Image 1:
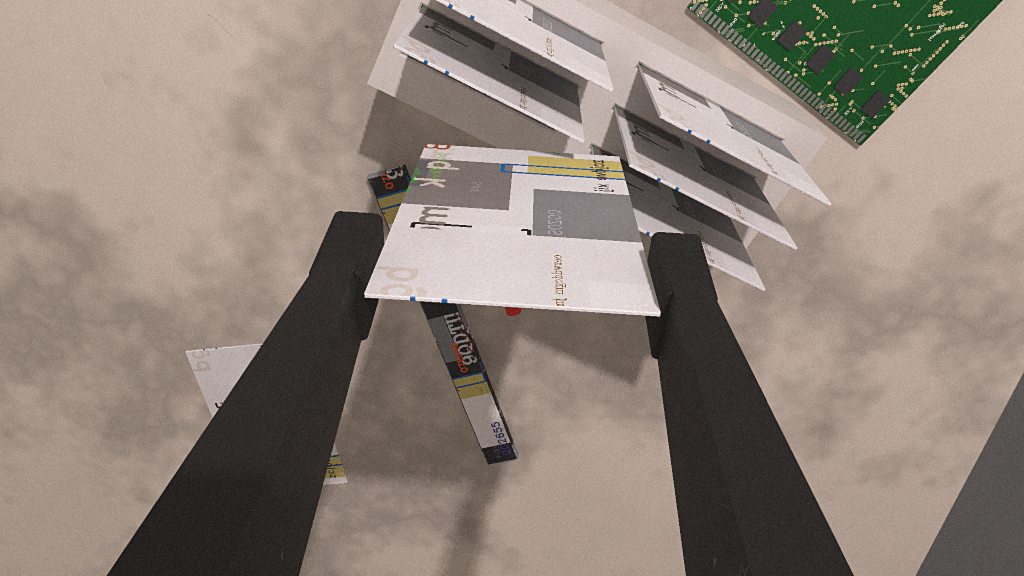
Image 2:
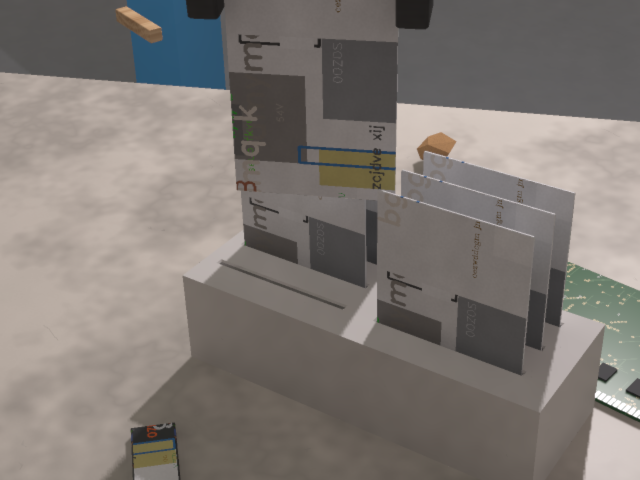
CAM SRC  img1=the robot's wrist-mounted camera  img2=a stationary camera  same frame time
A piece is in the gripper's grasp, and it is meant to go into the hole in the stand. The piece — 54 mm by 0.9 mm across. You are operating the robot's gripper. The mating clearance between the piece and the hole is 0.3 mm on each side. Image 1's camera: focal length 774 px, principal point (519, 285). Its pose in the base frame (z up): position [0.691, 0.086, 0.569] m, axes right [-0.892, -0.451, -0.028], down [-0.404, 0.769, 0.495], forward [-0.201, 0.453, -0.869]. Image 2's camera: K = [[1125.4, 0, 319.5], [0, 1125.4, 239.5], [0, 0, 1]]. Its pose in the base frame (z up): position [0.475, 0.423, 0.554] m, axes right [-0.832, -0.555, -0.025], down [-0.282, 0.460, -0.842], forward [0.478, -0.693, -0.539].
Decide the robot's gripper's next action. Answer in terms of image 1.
Turn the piece 23° clockwise, as seen from its tail end. Shift the piece 15 mm to the left and 3 mm toward the viewer. Then guide it straight in.

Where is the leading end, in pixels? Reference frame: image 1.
(522, 151)

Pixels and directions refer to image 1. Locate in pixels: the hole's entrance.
(480, 91)

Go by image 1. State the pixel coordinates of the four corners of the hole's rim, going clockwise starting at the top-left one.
(405, 50), (554, 126), (552, 130), (403, 55)

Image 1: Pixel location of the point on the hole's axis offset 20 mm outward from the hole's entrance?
(475, 109)

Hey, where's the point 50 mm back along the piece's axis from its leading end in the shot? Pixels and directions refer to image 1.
(517, 224)

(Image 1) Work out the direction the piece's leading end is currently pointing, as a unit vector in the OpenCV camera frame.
[0.02, -0.48, 0.88]

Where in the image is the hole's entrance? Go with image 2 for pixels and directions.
(280, 283)

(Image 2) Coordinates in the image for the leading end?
(315, 195)

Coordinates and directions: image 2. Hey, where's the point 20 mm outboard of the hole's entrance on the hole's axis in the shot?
(277, 236)

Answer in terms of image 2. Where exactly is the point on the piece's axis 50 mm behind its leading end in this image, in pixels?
(311, 56)

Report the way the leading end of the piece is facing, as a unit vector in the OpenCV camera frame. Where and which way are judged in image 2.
[0.02, 0.85, 0.52]

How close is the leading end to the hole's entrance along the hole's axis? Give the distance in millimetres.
41 mm

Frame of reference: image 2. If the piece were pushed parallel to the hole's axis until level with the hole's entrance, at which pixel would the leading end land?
(318, 294)

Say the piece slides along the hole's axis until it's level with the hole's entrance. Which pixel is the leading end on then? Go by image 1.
(525, 108)
